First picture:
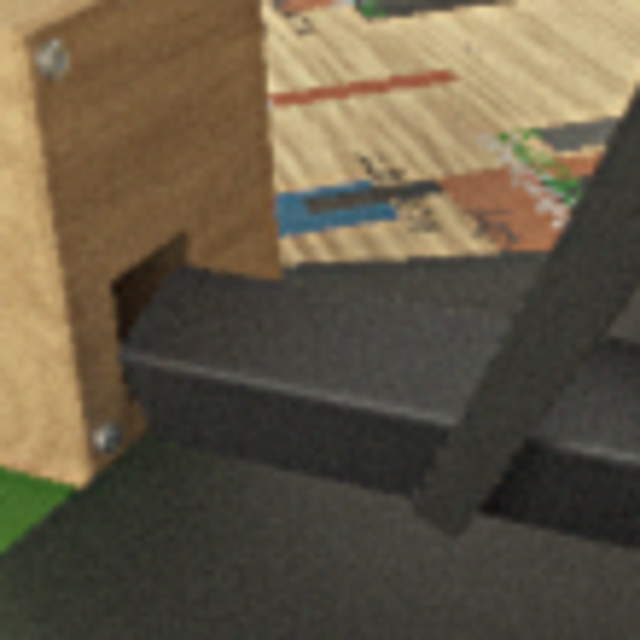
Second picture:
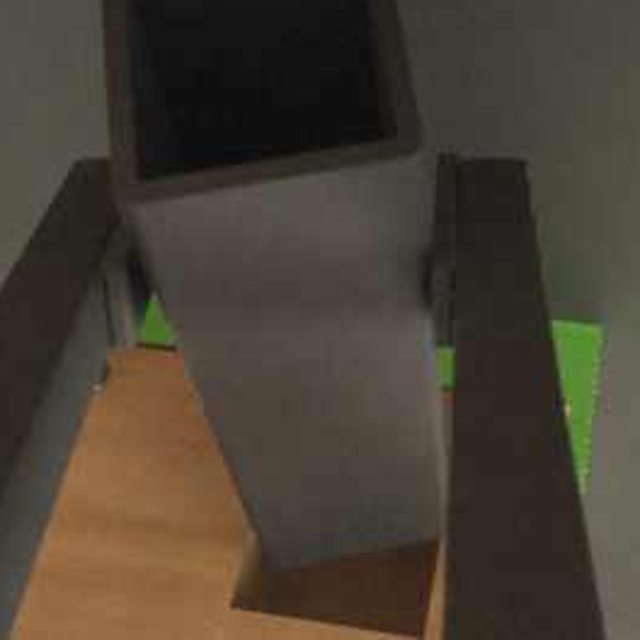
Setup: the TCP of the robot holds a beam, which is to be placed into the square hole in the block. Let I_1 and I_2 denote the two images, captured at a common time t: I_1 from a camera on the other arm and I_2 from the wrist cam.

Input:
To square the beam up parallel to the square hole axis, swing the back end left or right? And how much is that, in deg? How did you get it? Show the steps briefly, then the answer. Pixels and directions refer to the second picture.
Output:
Leading end at (347, 461)
50 mm back along its center line: (300, 254)
If it were straight, that would be at (297, 247)
The difference has a component of 1.5 px right
At about 12.19 px/mm, that's 1.5 / 12.19 = 0.1 mm
Its back end leans asin(0.1 / 50) = 0° that way
=> 0 degrees
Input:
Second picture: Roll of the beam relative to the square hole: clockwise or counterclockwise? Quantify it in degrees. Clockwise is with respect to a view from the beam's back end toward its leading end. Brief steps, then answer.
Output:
Across its leading end, its midline runs from (256, 479) to (437, 444)
Matched to the square hole, that would run from (258, 448) to (437, 475)
So it's rolled about 20° counterclockwise
=> Counterclockwise, 20 degrees
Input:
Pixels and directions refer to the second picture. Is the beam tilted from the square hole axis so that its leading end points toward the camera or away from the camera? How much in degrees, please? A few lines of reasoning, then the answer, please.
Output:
Leading end at (347, 461)
50 mm back along its center line: (300, 254)
If it were straight, that would be at (297, 247)
The difference has a component of 7.7 px toward the camera
At about 10.68 px/mm, that's 7.7 / 10.68 = 0.7 mm
Its back end leans asin(0.7 / 50) = 1° that way, so its leading end points away from the camera
=> Away, 1 degree
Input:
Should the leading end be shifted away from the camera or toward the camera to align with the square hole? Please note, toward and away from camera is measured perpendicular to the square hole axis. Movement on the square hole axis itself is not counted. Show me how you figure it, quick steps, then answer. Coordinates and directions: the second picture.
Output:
The second picture: leading end at (347, 461), square hole at (347, 524)
The first picture: leading end at (168, 353), square hole at (157, 317)
Let g be the gap along the axis, d the offset away from the second picture's camera, and s the offset to the right in the second picture
s ≈ 1.6 mm
In the second picture it looks 6.2 mm out along the axis: 0.32 g + 0.95 d - 0.01 s = 6.2
In the first picture it looks 2.7 mm out along the axis: 0.85 g + 0.44 d - 0.3 s = 2.7
Solving: g = 0.4 mm, d = 6.4 mm
=> Toward
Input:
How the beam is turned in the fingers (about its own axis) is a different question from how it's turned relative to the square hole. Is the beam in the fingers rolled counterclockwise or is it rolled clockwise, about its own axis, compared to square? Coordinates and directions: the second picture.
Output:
Counterclockwise
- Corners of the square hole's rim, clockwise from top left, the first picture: (109, 281), (186, 227), (199, 349), (127, 408)
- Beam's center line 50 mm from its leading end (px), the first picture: (471, 413)
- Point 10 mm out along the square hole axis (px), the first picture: (214, 328)
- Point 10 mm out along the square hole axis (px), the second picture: (338, 492)
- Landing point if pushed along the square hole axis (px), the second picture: (347, 462)
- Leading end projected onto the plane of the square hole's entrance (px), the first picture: (166, 352)
